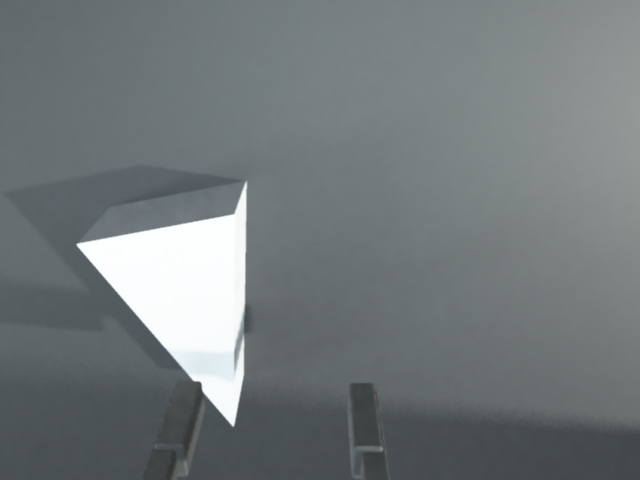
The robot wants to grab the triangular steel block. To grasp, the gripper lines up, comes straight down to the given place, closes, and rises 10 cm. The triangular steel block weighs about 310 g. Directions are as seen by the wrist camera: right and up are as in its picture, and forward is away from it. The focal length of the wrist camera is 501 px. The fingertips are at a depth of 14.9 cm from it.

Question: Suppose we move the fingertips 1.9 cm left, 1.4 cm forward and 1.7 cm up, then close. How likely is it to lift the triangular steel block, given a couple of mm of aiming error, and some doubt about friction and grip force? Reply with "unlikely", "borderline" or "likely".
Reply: likely

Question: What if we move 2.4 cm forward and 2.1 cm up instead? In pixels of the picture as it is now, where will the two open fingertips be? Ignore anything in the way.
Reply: [220, 313] and [344, 315]
